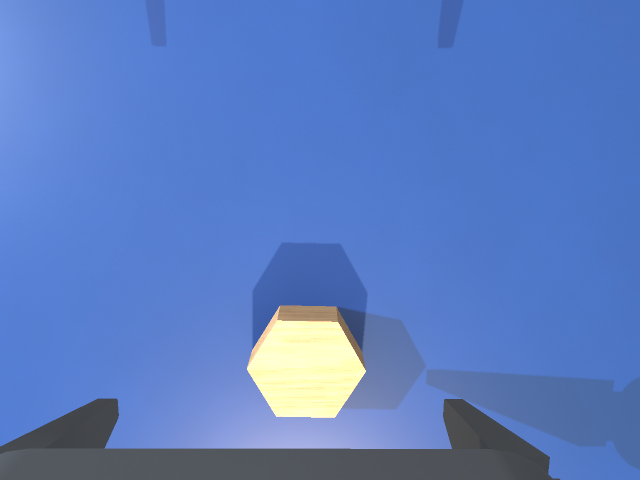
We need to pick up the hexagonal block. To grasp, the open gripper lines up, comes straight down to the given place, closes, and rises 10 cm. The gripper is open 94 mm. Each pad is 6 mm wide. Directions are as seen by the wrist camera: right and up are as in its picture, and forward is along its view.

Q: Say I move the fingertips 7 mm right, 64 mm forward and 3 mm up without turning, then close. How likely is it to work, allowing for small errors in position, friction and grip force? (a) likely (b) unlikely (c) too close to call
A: a
